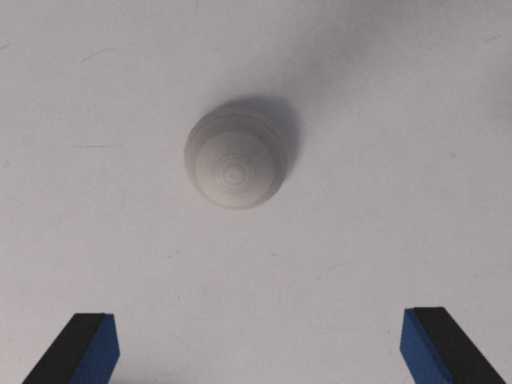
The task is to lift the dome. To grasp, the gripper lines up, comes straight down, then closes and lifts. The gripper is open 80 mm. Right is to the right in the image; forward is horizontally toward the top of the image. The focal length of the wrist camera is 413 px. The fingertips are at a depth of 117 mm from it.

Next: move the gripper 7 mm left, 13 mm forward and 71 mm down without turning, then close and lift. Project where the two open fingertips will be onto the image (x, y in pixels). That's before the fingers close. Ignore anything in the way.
(147, 200) and (333, 196)

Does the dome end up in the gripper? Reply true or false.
false

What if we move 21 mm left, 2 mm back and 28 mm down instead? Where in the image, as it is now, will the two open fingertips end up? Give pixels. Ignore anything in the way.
(82, 285) and (312, 281)
